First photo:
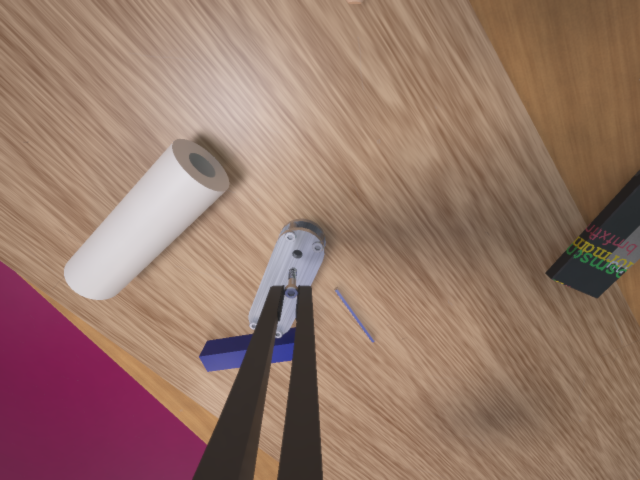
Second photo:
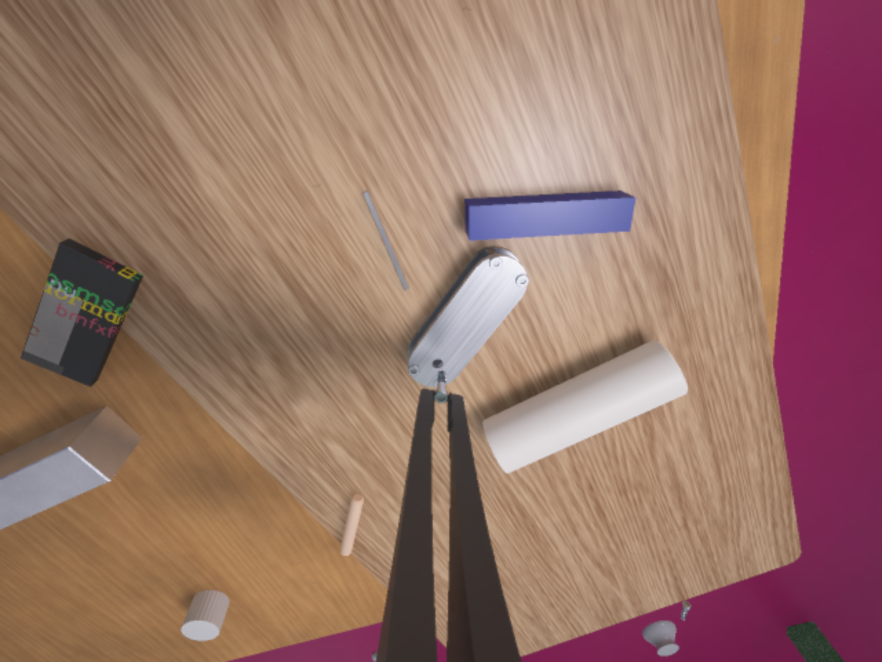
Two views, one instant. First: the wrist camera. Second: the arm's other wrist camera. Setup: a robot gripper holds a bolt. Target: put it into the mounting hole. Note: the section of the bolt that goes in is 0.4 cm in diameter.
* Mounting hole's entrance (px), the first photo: (297, 254)
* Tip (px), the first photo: (293, 270)
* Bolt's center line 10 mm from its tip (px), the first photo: (292, 282)
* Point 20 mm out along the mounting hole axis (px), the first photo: (291, 275)
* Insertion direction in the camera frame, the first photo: [0.07, -0.46, 0.89]
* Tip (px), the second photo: (442, 373)
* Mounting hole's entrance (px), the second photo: (437, 363)
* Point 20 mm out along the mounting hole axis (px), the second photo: (440, 388)
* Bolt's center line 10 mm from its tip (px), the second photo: (441, 386)
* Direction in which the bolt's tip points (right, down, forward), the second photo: [0.02, -0.46, 0.89]
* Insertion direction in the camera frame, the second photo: [-0.08, -0.48, 0.88]
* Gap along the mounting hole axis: 12 mm
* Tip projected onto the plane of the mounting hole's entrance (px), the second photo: (440, 359)
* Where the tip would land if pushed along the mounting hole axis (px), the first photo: (296, 258)
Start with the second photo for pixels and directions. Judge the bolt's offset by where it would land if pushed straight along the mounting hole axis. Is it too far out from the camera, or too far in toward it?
Too far in toward the camera, 2 mm.
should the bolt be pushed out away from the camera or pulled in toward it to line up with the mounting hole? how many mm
pushed out away from the camera, 2 mm
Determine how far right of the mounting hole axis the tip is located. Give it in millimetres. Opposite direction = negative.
+1
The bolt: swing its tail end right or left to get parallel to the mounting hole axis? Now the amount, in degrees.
6° right
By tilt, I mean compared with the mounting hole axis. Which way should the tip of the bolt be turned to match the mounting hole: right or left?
Left
